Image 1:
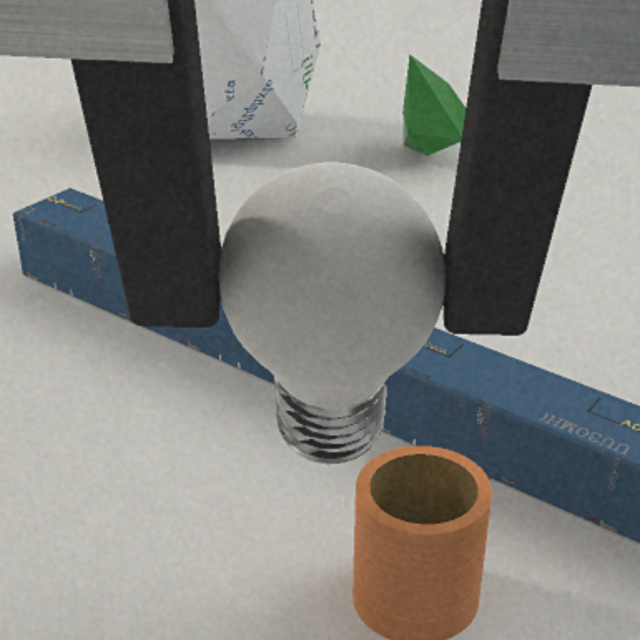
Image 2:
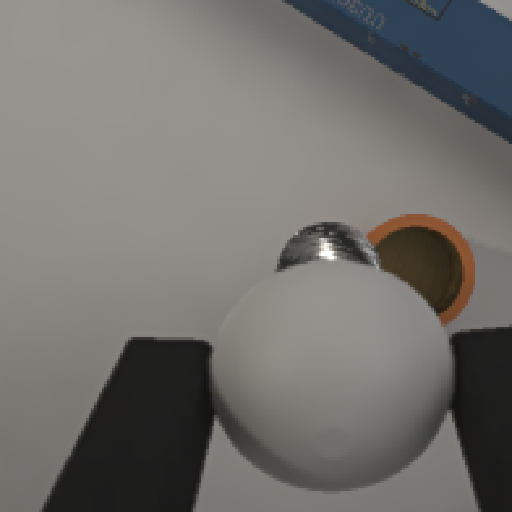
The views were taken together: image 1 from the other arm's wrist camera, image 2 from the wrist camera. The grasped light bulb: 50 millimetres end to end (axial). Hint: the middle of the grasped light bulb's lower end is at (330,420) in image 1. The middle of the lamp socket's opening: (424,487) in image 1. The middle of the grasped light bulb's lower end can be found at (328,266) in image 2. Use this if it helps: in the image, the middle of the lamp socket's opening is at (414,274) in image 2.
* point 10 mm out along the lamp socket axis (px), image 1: (427,439)
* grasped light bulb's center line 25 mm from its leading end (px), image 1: (332,325)
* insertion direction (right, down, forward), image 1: [-0.07, 0.81, 0.58]
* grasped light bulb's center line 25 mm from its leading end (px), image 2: (330,336)
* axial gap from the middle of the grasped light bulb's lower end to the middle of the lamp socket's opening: 11.6 mm
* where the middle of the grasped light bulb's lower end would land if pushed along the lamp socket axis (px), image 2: (329,265)
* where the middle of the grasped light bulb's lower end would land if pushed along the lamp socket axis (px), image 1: (329,477)

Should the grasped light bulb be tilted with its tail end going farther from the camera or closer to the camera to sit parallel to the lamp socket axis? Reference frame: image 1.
farther

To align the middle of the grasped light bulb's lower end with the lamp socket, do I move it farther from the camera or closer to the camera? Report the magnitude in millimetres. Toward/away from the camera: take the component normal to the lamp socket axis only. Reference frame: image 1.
1.7 mm closer

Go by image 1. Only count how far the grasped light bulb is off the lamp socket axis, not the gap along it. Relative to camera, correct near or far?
Near

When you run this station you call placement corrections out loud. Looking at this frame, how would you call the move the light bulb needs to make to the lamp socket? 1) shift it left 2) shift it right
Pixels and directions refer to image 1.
2

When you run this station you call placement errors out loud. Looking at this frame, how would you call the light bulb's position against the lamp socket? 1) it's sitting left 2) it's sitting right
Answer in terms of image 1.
1

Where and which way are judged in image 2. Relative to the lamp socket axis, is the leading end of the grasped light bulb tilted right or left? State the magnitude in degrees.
1.0° left

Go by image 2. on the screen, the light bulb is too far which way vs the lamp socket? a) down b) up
b

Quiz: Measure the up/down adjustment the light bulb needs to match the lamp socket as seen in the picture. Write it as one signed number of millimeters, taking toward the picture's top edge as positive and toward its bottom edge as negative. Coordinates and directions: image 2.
-2.1 mm
